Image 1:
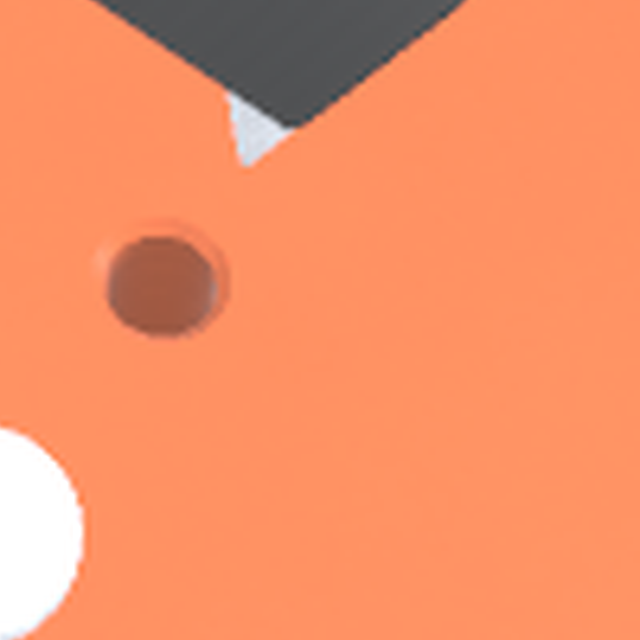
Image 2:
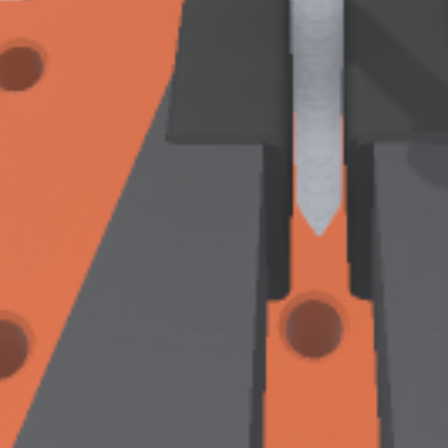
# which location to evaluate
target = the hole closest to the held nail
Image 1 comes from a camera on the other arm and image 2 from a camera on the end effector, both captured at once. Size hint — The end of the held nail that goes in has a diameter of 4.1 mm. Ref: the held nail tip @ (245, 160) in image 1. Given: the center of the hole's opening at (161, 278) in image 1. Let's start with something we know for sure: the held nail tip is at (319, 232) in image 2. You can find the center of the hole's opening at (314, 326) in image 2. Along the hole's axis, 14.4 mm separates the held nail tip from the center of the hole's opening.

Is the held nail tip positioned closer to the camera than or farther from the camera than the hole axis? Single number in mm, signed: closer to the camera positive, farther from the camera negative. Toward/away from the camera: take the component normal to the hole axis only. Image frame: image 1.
+1
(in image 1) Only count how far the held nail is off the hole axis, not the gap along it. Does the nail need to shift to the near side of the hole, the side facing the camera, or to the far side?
far
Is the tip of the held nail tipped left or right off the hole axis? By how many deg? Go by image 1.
Can't tell exactly from this view: probably between 24.0 deg left and 11.0 deg right. I'd look again from closer, or from another side.
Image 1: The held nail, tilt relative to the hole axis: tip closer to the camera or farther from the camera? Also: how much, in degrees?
Can't tell exactly from this view: somewhere between 26.0 deg closer and 10.0 deg farther. A closer look or another angle would help.
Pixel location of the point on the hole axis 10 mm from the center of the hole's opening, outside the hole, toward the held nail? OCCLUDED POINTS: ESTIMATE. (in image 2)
(318, 286)
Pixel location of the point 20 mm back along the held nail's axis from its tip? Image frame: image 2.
(318, 112)
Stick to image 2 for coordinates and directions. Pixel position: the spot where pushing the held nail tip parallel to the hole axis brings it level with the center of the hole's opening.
(313, 292)
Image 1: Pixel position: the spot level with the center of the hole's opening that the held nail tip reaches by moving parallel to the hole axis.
(223, 302)
